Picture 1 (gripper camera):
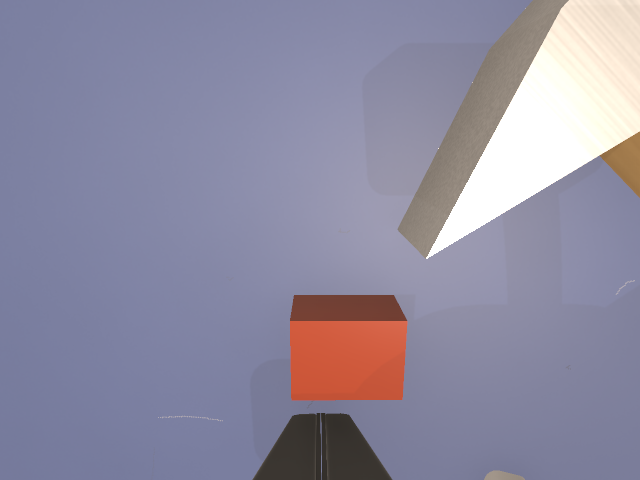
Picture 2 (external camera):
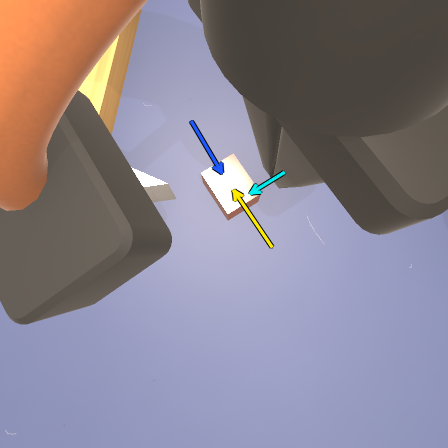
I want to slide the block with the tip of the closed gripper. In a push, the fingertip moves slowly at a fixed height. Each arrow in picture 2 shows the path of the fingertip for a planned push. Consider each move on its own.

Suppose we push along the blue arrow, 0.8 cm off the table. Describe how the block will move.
It slides along with almost no turn.

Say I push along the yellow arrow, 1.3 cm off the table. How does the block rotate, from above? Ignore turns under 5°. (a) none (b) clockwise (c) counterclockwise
a
